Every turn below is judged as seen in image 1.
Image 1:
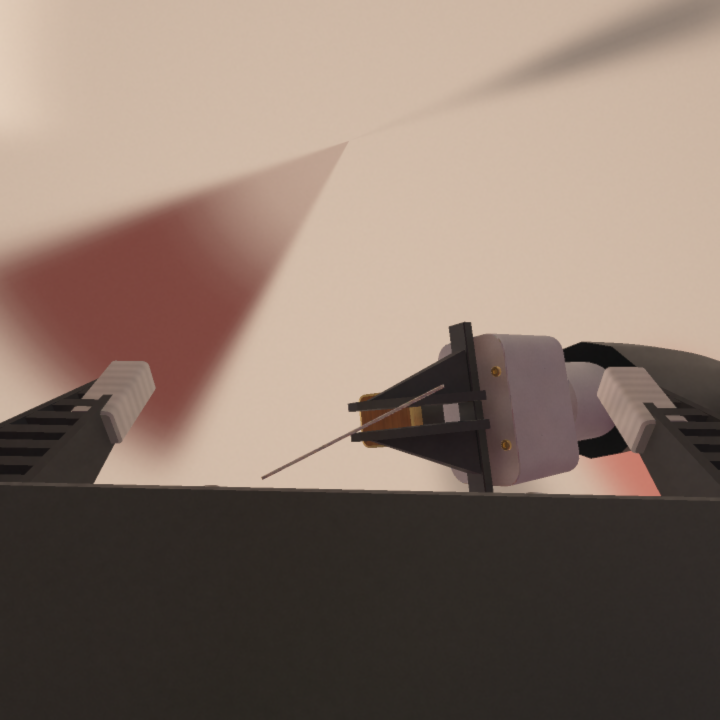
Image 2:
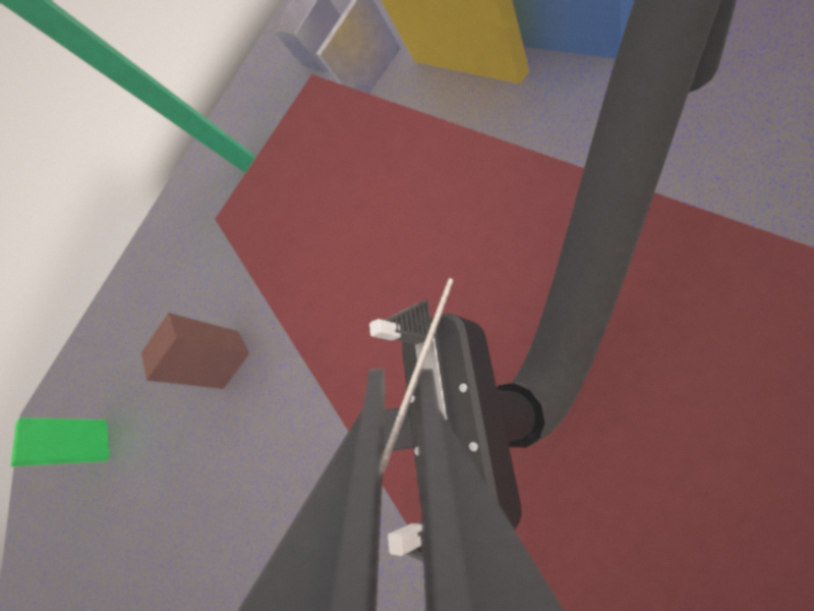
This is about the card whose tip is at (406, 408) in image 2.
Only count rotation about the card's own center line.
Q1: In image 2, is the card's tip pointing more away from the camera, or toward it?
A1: away
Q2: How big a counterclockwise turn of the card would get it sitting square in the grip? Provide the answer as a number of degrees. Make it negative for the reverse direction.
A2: -21
